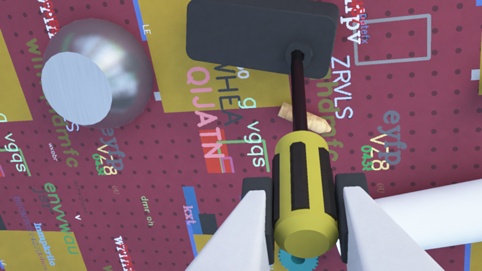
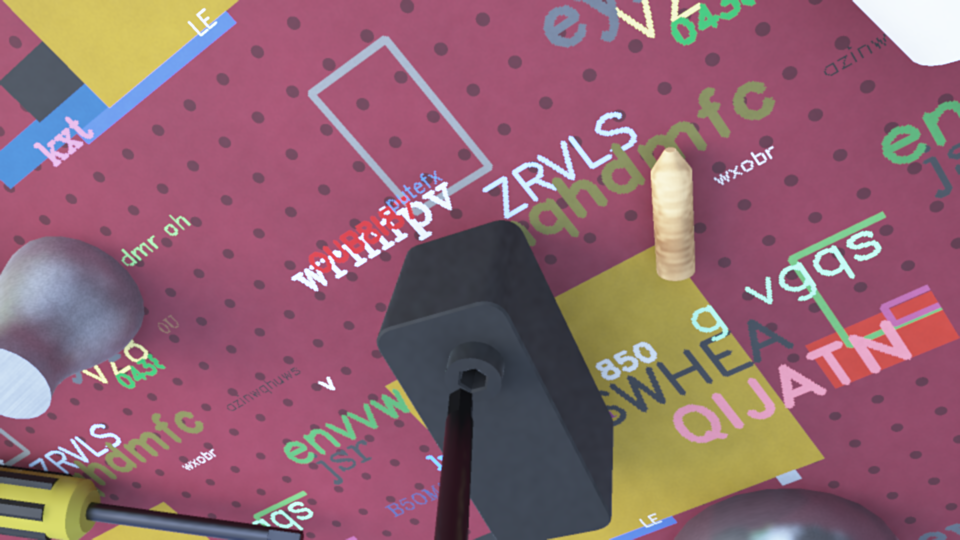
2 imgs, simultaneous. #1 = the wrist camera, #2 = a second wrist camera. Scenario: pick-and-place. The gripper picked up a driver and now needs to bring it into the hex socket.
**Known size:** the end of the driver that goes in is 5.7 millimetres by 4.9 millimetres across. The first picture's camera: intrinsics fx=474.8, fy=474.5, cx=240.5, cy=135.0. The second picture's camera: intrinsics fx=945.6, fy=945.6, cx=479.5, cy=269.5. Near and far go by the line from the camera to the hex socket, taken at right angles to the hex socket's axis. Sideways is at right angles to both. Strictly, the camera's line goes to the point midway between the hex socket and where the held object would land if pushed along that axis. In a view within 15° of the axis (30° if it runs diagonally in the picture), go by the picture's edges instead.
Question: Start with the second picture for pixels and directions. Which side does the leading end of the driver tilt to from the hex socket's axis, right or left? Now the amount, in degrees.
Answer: Left, 4 degrees
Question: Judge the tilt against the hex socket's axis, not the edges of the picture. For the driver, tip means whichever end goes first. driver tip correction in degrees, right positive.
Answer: 4
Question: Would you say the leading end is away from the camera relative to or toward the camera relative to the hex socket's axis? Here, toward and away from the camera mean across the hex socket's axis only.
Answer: Away
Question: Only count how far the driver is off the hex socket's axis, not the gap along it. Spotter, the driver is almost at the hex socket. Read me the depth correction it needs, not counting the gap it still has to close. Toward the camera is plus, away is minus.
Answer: +1.9 mm
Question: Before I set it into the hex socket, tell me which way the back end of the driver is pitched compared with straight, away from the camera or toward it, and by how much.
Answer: Toward the camera by 15°
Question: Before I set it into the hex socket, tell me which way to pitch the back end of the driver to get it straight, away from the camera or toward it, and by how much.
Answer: Away from the camera by 15°
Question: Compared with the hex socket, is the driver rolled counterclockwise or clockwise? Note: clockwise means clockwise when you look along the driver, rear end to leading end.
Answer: Counterclockwise
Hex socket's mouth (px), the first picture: (298, 56)
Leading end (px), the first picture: (296, 54)
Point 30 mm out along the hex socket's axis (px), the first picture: (288, 76)
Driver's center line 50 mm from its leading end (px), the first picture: (299, 117)
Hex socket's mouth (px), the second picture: (472, 380)
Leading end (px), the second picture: (461, 399)
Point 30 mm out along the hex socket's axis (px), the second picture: (451, 484)
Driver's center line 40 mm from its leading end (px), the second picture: (453, 508)
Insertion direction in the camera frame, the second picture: [0.13, -0.57, 0.81]
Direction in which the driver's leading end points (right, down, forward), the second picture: [0.02, -0.35, 0.94]
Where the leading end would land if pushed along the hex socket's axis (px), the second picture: (464, 385)
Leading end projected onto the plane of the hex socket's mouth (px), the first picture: (297, 51)
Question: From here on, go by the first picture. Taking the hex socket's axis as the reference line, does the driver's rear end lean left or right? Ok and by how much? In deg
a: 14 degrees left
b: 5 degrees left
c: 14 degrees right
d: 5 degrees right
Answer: c
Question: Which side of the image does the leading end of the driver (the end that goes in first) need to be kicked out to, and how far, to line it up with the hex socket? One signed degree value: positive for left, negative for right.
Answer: -14°
